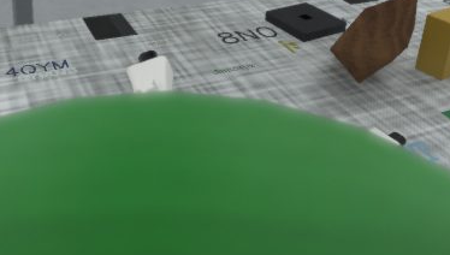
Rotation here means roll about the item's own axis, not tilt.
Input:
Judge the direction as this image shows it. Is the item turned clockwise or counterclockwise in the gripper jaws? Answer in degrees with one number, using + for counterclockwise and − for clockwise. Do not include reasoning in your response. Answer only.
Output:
19
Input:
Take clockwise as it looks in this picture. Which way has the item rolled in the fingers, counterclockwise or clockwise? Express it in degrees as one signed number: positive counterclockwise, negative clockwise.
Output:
19
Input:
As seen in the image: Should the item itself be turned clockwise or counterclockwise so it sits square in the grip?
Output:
Clockwise
